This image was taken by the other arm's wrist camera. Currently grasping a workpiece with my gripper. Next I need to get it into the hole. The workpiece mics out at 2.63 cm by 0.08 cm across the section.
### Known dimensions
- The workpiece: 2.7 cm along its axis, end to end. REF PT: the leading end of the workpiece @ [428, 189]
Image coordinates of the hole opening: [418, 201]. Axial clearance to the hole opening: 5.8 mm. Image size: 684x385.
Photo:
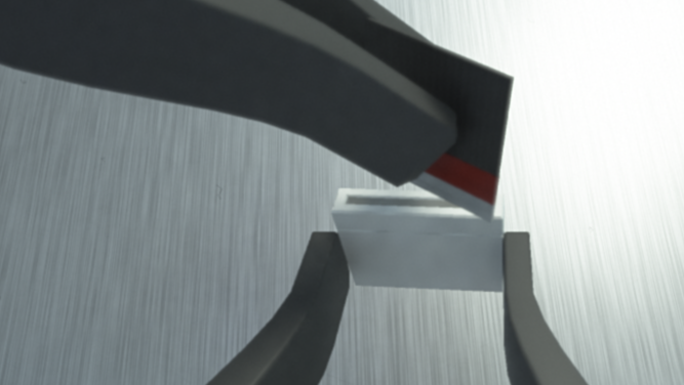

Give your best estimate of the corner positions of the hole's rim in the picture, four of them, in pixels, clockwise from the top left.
[347, 195], [492, 200], [491, 208], [344, 203]
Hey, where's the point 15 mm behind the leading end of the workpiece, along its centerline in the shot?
[430, 118]
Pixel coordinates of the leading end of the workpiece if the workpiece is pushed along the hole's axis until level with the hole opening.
[431, 212]
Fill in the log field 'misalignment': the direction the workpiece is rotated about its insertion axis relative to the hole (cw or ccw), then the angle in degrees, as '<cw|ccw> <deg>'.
cw 27
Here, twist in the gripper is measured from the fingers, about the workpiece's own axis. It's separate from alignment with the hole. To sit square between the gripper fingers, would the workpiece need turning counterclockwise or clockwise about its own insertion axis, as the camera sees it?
Counterclockwise
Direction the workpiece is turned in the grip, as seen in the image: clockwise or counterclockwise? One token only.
clockwise
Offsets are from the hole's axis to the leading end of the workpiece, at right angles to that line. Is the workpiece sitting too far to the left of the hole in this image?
No
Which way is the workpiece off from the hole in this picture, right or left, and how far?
Right, 2.1 mm
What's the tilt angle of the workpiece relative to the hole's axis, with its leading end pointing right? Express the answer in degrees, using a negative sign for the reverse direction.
-7
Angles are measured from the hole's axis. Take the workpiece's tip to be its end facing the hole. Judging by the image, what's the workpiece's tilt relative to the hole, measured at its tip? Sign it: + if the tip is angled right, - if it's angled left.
-7°
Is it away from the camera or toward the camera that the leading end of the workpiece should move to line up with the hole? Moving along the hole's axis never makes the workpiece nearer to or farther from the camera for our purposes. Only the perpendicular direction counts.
away
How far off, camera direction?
3.1 mm too close to the camera.
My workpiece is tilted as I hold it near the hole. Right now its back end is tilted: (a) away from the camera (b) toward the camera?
a
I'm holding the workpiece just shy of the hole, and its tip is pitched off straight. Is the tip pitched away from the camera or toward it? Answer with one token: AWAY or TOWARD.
TOWARD
